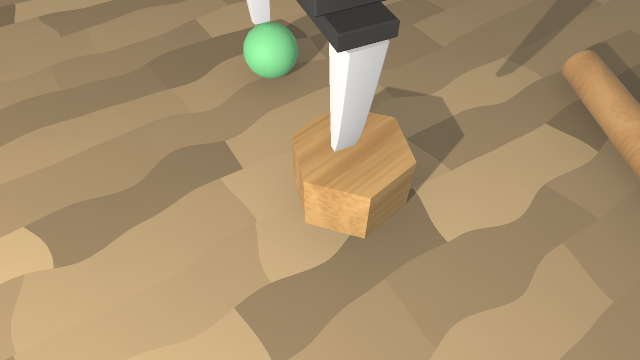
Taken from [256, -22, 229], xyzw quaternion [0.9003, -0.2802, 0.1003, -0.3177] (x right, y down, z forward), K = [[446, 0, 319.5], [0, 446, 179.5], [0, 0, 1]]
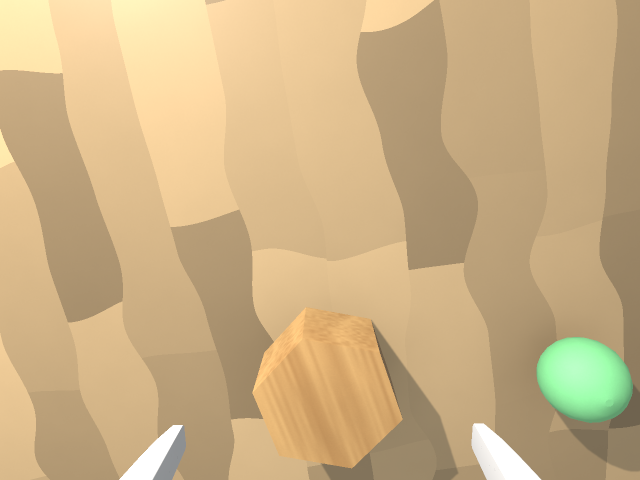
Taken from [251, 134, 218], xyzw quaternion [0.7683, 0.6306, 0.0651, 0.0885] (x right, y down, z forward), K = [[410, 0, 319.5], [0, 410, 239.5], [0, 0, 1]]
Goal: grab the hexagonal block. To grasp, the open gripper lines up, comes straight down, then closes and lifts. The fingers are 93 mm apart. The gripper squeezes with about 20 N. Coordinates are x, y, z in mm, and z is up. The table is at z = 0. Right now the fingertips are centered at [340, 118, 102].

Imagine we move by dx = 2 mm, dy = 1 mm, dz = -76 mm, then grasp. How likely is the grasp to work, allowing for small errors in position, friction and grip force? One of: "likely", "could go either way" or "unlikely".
could go either way

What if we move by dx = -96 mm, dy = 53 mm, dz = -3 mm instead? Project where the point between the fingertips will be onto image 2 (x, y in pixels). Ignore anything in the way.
[450, 95]

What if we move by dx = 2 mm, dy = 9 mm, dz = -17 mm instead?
[353, 403]
